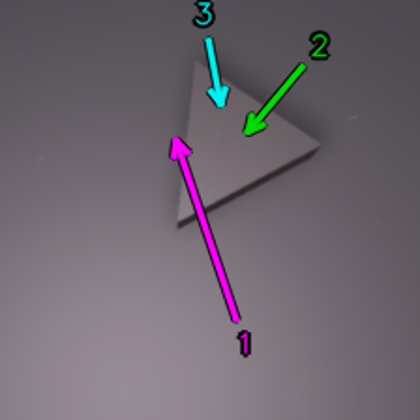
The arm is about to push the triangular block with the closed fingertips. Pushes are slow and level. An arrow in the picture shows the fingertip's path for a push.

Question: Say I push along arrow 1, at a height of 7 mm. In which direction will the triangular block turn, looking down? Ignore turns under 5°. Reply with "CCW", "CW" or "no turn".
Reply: CW
